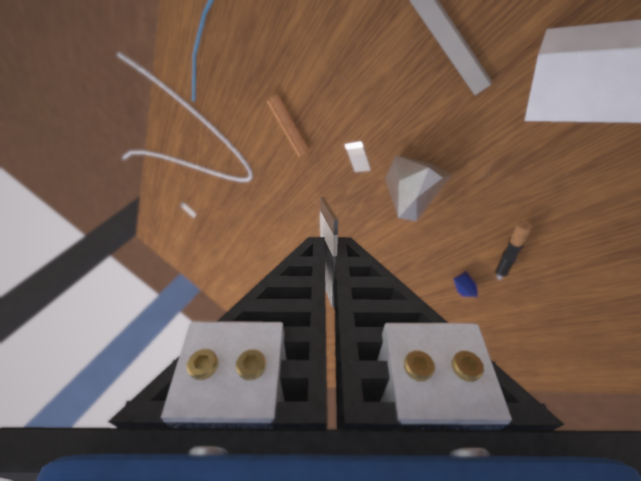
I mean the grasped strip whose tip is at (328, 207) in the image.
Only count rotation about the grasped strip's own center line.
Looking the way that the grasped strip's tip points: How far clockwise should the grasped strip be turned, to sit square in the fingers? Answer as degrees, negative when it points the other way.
-12.3
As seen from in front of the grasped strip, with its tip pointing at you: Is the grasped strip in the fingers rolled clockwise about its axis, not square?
no
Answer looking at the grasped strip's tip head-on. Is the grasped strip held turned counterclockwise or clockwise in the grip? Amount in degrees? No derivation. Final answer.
12.3° counterclockwise
